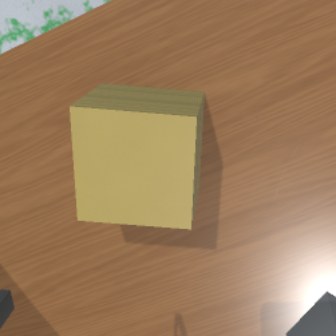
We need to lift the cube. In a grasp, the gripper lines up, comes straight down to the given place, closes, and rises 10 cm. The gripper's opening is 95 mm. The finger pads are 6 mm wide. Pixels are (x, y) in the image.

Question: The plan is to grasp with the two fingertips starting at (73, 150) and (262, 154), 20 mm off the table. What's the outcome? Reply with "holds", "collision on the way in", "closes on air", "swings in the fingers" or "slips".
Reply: holds
